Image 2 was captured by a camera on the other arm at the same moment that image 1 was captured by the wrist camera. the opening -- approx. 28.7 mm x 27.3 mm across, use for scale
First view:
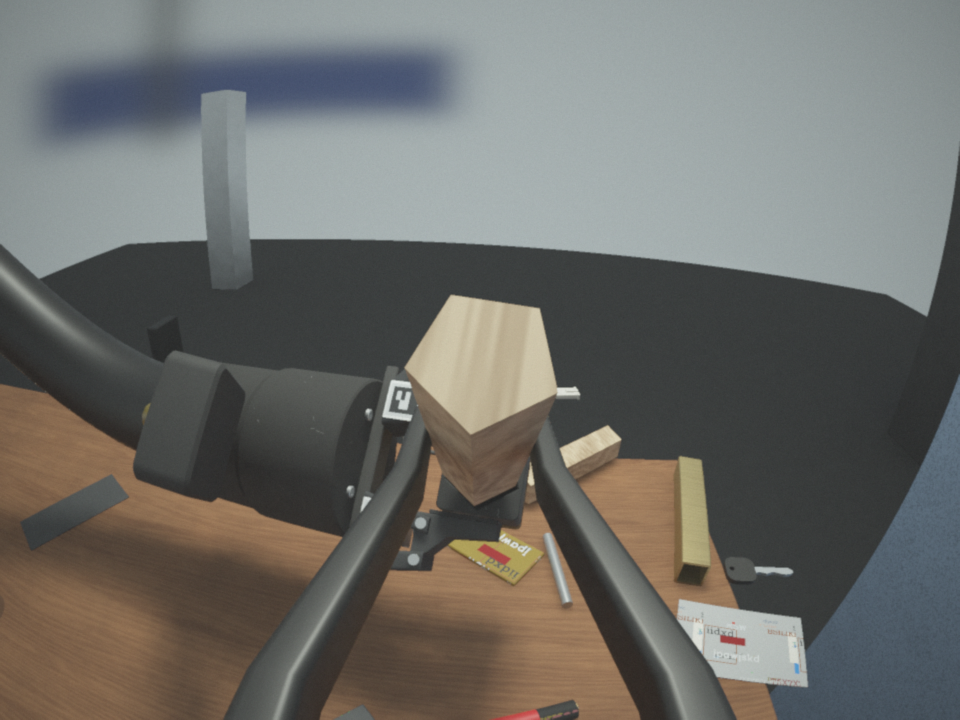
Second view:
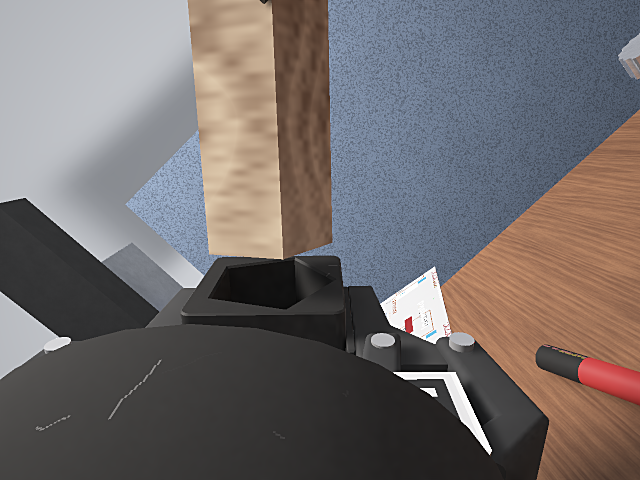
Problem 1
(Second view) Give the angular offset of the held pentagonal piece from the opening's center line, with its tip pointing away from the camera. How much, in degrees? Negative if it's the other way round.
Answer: -6
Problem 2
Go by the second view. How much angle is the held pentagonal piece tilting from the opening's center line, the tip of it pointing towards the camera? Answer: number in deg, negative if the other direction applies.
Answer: +6
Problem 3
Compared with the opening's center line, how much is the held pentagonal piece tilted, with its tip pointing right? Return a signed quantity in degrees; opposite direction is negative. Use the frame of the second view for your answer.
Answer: 0
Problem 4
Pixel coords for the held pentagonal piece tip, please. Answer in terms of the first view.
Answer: x=480, y=468
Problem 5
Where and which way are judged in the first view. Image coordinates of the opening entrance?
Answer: x=483, y=472
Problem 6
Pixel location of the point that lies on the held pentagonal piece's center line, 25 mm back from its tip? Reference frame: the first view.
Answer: x=481, y=453
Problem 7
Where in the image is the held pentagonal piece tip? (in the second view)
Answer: x=269, y=244
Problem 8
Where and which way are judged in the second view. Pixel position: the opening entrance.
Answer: x=271, y=279
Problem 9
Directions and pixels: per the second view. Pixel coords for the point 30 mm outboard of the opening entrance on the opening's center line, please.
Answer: x=263, y=152
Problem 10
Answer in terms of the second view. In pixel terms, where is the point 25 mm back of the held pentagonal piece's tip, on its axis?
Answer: x=263, y=132
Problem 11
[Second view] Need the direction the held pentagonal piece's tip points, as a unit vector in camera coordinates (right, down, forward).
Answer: [0.02, 0.98, 0.21]
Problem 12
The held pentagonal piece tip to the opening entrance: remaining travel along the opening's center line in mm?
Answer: 9.1 mm
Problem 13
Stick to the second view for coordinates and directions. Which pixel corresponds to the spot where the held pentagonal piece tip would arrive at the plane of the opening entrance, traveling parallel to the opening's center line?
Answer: x=271, y=279
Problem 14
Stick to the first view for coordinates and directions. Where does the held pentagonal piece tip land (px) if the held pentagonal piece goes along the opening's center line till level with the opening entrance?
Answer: x=483, y=472
